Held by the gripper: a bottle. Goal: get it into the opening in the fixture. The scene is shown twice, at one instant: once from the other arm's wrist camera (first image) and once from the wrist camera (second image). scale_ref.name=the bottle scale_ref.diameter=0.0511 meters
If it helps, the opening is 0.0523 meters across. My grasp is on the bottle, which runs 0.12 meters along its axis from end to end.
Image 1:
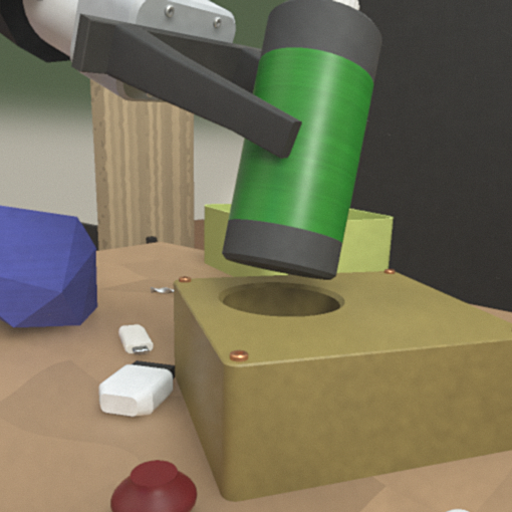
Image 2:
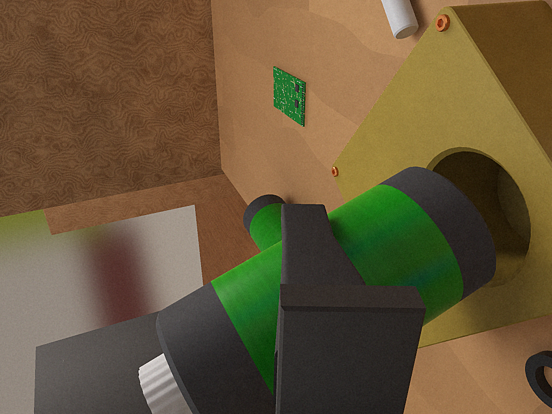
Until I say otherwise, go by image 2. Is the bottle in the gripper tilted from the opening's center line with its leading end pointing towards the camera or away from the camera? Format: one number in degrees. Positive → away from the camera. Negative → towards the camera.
-11
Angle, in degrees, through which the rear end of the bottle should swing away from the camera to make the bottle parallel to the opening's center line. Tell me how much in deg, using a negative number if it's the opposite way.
-11
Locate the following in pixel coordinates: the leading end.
(444, 223)
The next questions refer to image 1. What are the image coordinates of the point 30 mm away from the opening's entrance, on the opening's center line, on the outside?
(284, 230)
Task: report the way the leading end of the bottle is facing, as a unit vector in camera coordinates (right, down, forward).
[-0.19, 0.98, -0.01]
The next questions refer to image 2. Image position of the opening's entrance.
(466, 217)
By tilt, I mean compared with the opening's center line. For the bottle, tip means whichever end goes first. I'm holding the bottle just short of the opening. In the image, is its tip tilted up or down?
Up
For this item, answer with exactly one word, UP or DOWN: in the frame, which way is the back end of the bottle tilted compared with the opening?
DOWN
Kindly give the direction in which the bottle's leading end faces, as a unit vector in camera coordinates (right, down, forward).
[0.86, -0.48, 0.19]
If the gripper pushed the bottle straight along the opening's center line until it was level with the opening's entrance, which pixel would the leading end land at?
(470, 216)
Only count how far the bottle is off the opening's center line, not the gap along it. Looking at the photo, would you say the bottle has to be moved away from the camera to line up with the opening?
Yes
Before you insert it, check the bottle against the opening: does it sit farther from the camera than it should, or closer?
Closer
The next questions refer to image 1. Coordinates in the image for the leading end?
(278, 269)
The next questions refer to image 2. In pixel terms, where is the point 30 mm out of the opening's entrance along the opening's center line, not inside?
(404, 235)
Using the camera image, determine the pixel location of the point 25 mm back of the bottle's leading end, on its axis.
(391, 256)
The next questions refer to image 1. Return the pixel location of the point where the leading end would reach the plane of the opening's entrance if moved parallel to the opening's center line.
(277, 297)
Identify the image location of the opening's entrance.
(282, 297)
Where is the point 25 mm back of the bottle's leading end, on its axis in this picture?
(289, 213)
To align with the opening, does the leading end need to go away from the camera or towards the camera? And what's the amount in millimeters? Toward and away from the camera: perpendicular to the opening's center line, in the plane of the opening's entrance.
0 mm
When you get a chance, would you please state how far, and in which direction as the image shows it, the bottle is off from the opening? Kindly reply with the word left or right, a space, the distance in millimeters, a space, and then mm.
left 2 mm
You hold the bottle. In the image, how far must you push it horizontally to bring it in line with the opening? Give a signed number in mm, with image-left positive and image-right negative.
-2 mm
